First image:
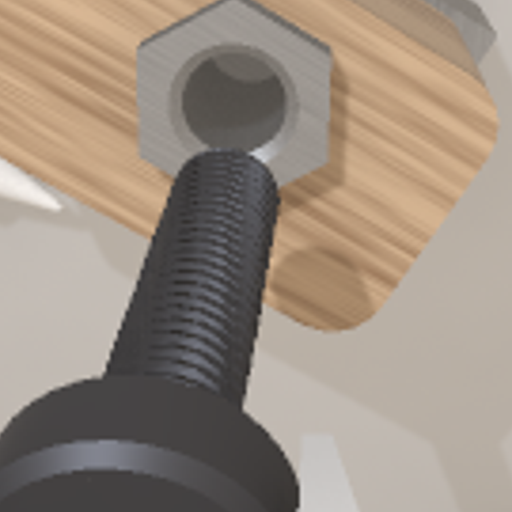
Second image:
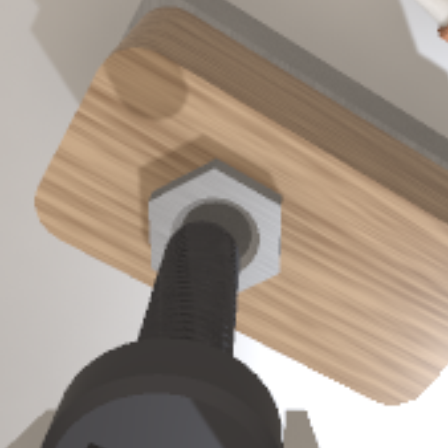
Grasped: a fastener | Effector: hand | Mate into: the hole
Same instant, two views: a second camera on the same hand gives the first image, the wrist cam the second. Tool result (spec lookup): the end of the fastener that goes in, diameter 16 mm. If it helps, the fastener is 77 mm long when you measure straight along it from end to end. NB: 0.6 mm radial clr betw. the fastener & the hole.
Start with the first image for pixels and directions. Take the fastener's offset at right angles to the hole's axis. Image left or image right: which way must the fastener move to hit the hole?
Image left

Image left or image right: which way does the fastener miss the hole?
Image right

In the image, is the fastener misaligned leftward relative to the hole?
No

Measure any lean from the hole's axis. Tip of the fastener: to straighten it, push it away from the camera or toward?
Away

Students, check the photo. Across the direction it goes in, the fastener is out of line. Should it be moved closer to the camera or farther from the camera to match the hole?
Closer

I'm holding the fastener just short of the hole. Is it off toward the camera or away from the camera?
It's off away from the camera.

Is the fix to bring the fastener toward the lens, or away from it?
Toward the lens, 6.4 mm.
